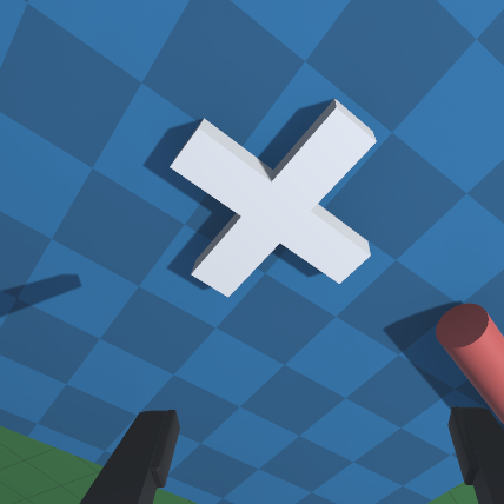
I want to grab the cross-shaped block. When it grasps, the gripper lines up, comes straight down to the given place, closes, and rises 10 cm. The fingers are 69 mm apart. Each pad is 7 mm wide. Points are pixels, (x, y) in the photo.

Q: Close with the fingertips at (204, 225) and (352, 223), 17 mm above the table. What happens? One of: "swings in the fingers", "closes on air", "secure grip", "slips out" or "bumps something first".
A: closes on air
